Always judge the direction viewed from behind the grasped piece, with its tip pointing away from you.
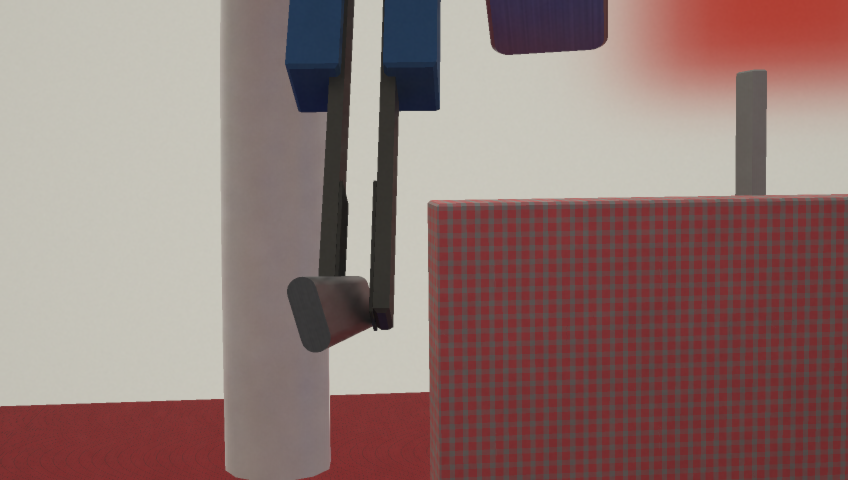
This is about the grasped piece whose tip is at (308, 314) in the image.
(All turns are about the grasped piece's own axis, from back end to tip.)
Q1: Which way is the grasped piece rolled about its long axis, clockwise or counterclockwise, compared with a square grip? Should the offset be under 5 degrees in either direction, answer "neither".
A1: clockwise
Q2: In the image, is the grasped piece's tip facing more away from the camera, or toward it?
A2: toward
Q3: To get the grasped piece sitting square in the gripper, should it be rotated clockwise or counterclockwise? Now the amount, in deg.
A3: counterclockwise, 17 degrees
